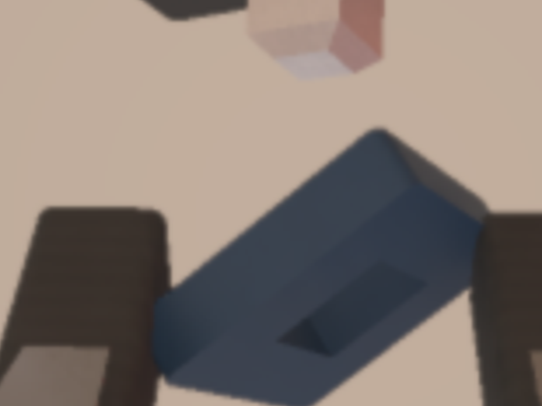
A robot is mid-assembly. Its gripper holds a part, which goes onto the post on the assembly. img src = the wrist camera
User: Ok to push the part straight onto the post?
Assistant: No. Tilt the part's tail end 31° to the left and 14° away from the viewer, pivoting on its leading end. Shift the part 1.5 mm to the left and 2.9 mm toward the viewer. Then slide it straight on.
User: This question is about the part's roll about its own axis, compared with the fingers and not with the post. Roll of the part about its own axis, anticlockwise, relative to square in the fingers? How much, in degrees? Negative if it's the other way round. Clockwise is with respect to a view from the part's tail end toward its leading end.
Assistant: 30
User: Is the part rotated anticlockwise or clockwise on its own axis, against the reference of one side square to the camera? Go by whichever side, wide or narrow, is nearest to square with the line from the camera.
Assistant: Anticlockwise
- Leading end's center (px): [320, 256]
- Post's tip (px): [313, 66]
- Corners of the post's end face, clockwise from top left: [272, 58], [327, 50], [353, 73], [300, 81]
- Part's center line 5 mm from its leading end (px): [348, 301]
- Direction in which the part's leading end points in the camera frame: [-0.49, -0.76, 0.42]
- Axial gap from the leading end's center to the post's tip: 16.7 mm
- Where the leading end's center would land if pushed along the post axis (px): [329, 79]
